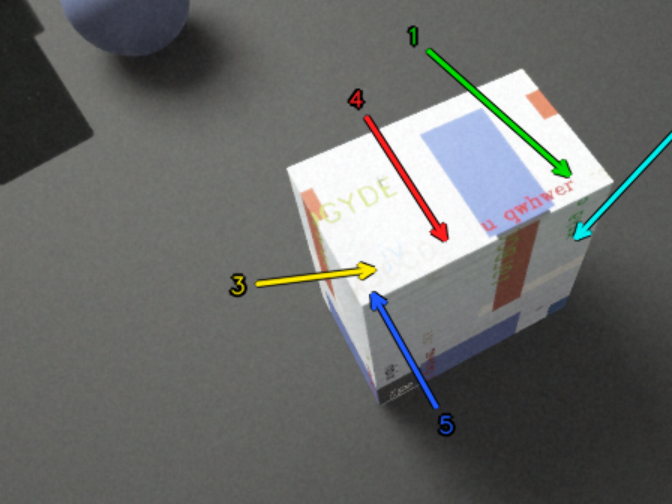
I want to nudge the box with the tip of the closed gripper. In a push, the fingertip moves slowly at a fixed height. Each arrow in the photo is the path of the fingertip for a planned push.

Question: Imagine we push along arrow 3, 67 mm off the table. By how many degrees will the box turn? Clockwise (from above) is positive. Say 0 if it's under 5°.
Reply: -14
